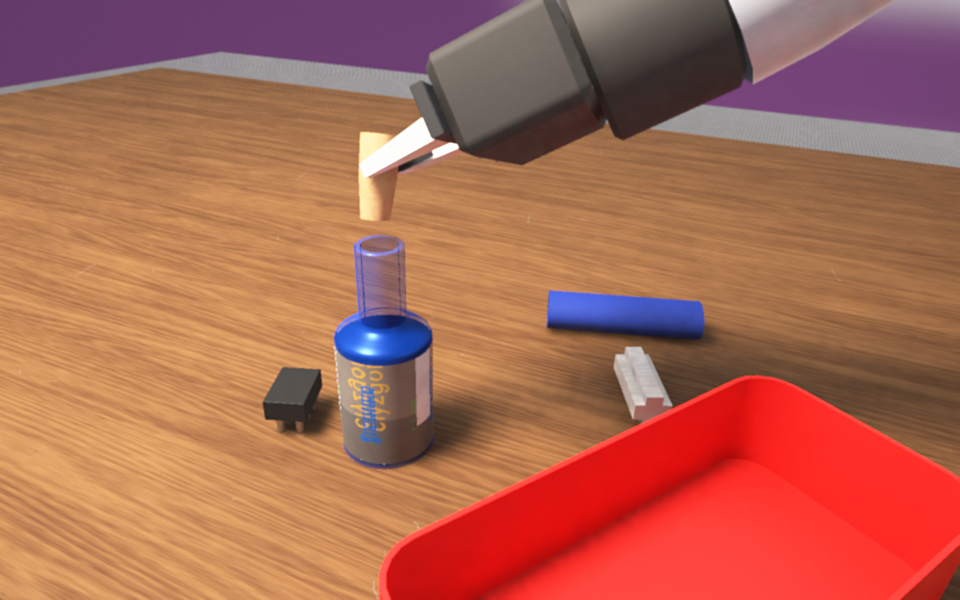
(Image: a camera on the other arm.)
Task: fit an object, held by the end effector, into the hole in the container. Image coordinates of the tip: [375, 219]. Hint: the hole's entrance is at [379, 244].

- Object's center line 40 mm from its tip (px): [380, 139]
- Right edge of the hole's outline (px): [398, 244]
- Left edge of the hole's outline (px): [360, 245]
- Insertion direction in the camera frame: [-0.03, 0.88, 0.48]
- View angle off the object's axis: 85°
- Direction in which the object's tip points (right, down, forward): [-0.10, 0.98, 0.19]
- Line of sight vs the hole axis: 66°
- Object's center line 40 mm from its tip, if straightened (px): [371, 142]
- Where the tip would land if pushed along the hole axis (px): [376, 243]
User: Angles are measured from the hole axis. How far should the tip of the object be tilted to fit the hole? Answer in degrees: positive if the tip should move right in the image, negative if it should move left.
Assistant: +7°
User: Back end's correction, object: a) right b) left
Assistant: b
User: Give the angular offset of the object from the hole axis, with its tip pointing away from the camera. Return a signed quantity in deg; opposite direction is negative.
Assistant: -17
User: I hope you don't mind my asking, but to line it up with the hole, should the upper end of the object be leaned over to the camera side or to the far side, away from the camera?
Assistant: Camera side
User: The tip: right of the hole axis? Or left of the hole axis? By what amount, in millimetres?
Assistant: Left, 1.4 mm
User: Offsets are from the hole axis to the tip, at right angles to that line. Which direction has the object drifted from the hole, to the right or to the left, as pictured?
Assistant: It has drifted to the left.
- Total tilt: 18°
